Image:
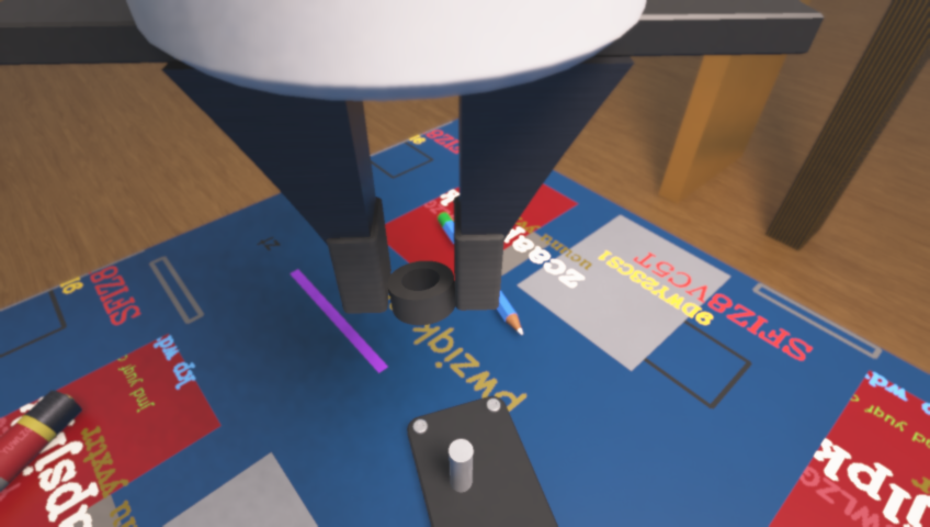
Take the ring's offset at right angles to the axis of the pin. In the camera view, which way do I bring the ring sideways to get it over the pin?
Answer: To the right

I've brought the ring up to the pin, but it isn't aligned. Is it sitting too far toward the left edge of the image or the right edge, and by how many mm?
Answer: The left edge, 8.7 mm

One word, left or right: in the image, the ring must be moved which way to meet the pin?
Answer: right

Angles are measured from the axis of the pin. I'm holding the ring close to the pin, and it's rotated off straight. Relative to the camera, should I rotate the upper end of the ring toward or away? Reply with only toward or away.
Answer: toward

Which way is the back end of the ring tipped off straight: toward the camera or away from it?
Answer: The back end is tipped away from the camera.

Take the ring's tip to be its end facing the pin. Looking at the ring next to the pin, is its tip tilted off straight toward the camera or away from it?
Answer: Its tip is tilted off toward the camera.

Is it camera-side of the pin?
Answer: No.

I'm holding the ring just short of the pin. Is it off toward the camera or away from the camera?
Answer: It's off away from the camera.

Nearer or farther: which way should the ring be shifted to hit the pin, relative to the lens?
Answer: Nearer
